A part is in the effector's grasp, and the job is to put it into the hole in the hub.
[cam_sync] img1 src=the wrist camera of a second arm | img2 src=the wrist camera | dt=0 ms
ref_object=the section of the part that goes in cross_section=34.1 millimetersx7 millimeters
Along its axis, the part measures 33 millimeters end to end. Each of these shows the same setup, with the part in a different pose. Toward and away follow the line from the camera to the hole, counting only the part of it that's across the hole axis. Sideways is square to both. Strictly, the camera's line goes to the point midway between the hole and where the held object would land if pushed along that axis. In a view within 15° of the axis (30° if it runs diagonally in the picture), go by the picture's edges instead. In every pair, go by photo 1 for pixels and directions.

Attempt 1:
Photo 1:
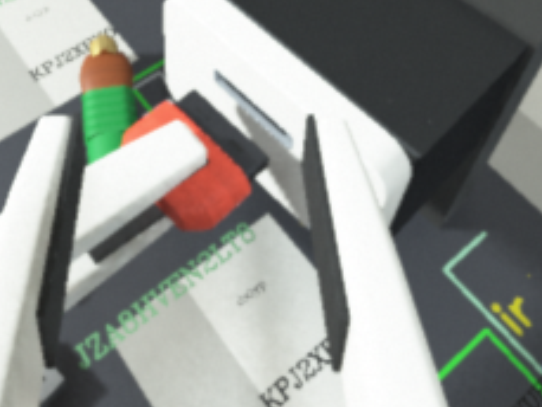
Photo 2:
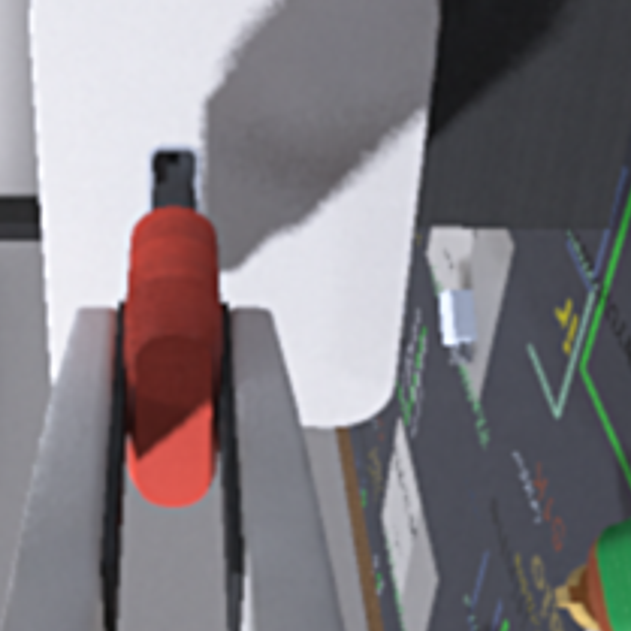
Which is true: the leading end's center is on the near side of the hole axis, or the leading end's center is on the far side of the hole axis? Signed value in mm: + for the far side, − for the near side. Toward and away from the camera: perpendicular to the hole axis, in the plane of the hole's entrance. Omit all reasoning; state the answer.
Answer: 0.0
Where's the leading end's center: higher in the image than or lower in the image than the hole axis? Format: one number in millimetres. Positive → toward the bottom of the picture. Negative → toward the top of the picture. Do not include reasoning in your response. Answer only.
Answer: 0.0
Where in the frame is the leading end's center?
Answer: (229, 126)
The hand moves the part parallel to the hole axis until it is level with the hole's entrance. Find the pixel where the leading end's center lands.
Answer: (251, 107)

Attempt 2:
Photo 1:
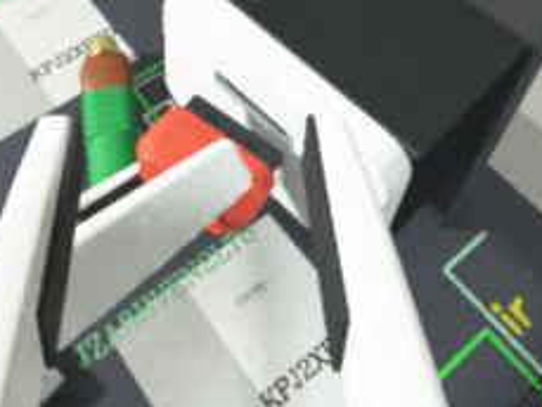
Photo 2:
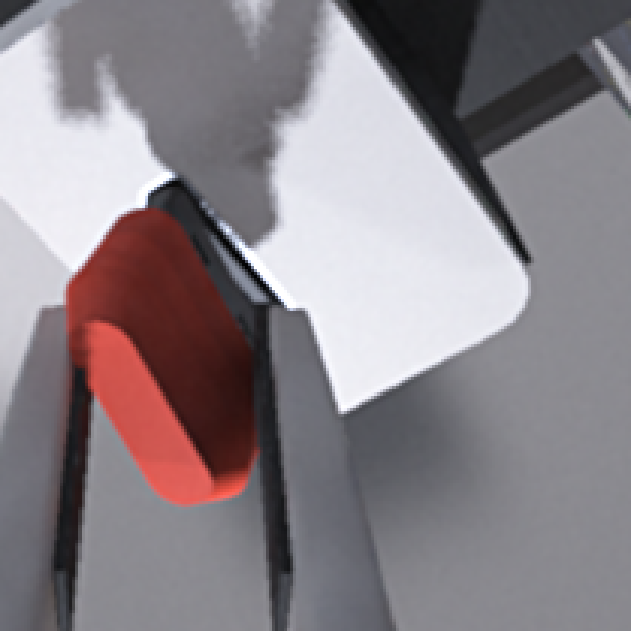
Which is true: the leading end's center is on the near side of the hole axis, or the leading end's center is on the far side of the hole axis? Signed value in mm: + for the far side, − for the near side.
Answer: -0.6
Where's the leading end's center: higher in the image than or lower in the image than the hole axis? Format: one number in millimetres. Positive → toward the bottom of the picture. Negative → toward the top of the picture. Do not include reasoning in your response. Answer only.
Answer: 2.0
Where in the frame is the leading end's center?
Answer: (236, 128)
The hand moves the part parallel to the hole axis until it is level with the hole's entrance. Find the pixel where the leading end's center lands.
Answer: (256, 112)

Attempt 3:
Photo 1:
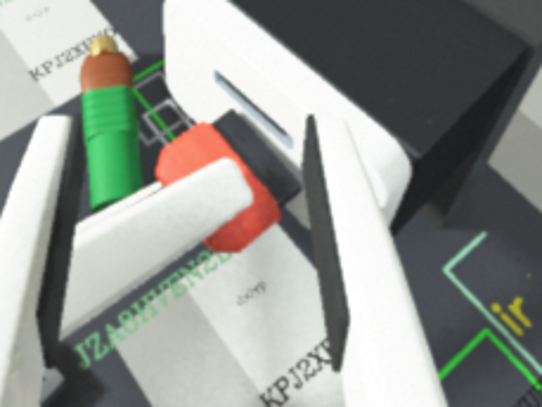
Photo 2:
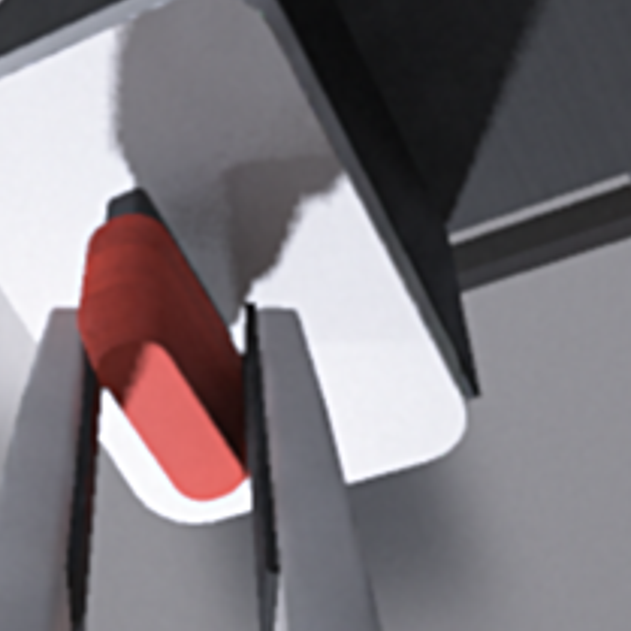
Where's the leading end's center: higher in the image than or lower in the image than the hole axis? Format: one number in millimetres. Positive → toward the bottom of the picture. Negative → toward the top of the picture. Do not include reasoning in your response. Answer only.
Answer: 12.4
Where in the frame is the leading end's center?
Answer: (265, 148)
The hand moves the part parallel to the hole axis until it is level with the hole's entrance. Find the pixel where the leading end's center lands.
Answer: (272, 141)
